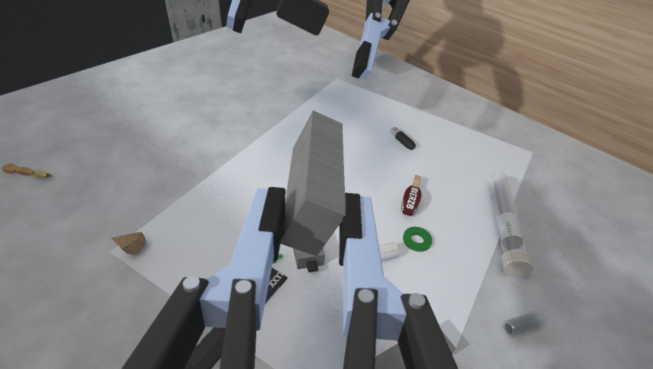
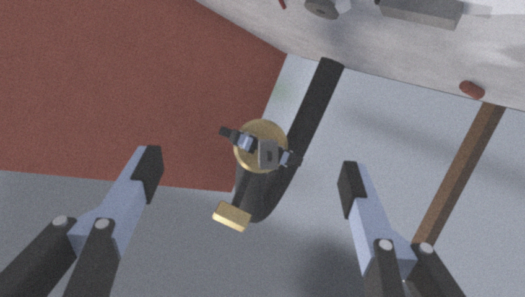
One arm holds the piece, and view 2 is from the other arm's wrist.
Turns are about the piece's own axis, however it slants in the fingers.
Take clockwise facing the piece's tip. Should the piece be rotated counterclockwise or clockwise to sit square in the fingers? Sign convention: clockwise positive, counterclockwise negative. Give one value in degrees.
+22.2
